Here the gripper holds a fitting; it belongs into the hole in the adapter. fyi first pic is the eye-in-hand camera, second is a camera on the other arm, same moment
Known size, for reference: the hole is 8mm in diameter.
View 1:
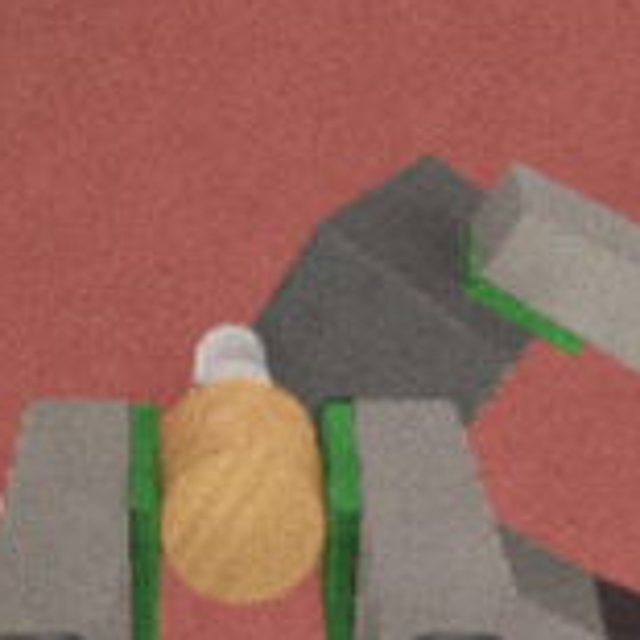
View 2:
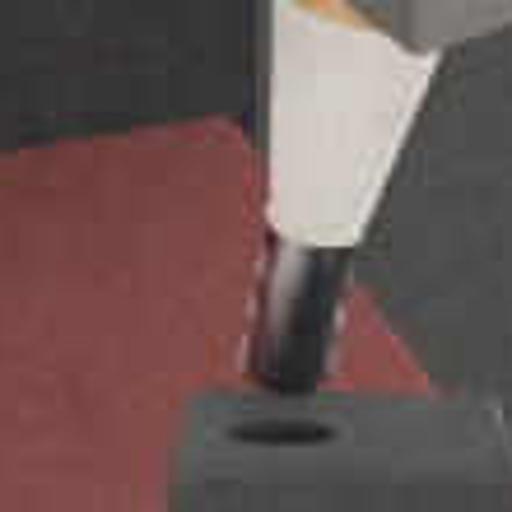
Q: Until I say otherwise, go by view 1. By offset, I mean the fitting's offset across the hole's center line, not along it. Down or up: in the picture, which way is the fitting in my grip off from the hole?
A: up
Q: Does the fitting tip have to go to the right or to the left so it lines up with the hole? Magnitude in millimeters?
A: right, 12.7 mm
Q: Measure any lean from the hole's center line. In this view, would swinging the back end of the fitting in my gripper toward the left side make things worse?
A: No
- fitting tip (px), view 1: [231, 358]
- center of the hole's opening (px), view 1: [344, 434]
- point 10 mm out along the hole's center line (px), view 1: [318, 461]
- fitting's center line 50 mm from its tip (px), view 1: [241, 516]
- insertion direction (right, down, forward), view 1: [0.35, -0.23, 0.91]
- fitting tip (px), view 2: [282, 373]
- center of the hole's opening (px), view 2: [281, 431]
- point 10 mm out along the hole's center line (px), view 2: [283, 303]
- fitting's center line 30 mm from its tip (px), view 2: [356, 38]
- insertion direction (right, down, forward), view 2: [-0.02, 0.97, 0.25]
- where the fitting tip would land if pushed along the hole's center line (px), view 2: [281, 389]
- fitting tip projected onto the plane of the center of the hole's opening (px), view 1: [235, 355]
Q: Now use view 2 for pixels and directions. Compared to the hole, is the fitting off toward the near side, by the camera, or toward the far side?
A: Toward the far side, 14.9 mm.
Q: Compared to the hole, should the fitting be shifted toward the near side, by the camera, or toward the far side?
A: Toward the near side, 14.9 mm.
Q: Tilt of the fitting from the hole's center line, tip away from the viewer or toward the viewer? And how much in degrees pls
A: away, 17.4°
